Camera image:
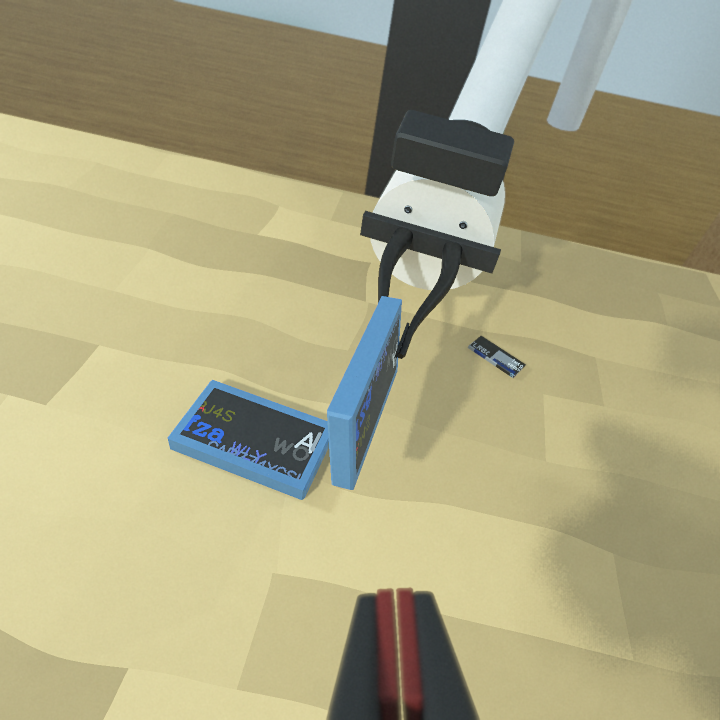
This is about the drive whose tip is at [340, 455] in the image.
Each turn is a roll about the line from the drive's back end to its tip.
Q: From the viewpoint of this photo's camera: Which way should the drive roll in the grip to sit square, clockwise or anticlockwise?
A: Clockwise
